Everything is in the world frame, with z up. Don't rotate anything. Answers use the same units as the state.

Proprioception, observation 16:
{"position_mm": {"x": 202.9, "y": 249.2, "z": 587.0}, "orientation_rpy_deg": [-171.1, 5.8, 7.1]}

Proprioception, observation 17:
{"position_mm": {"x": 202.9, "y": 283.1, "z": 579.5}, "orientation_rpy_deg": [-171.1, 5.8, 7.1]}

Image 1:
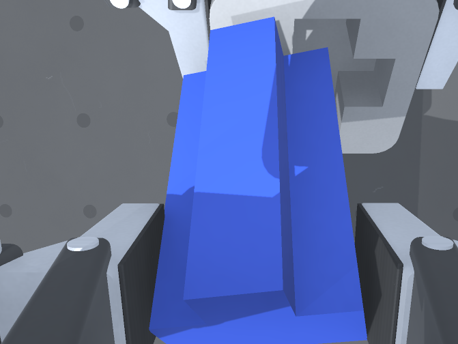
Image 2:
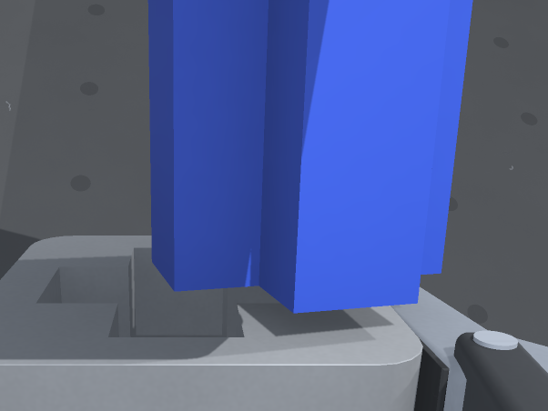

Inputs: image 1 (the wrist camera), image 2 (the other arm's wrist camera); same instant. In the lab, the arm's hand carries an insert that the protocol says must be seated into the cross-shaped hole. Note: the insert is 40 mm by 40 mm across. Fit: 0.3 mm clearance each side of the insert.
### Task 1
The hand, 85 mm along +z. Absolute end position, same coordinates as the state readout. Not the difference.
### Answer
{"x": 202.9, "y": 283.1, "z": 664.5}
